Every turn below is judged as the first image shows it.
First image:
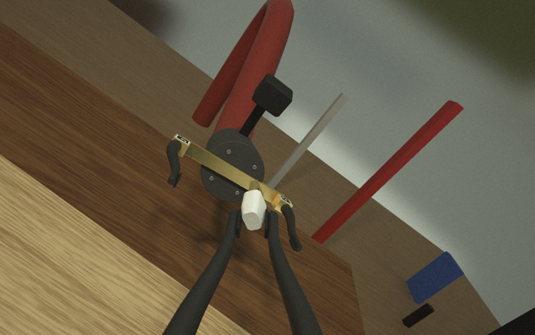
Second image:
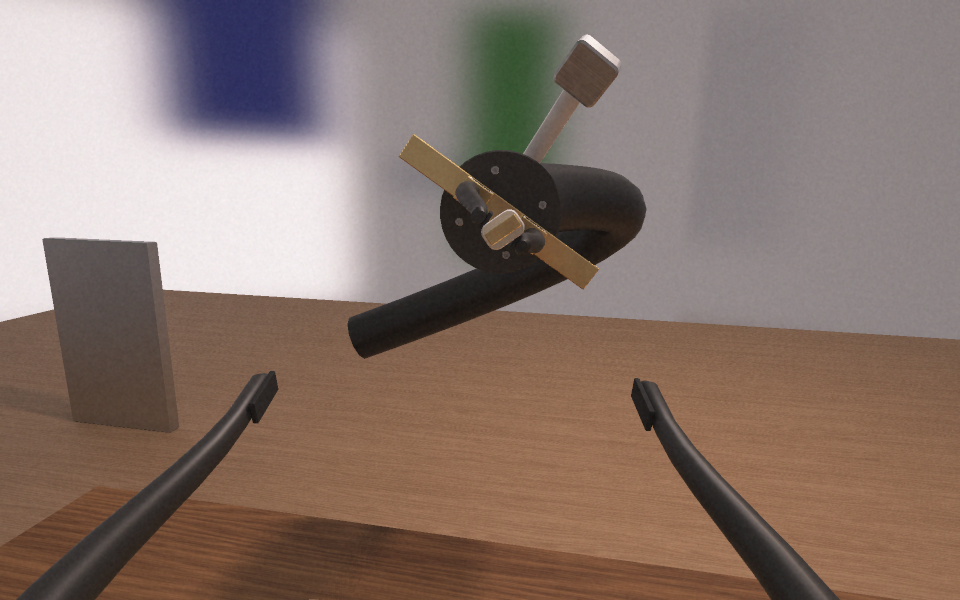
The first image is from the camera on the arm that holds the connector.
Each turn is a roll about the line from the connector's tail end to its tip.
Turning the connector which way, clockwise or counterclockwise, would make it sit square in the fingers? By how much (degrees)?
20 deg clockwise
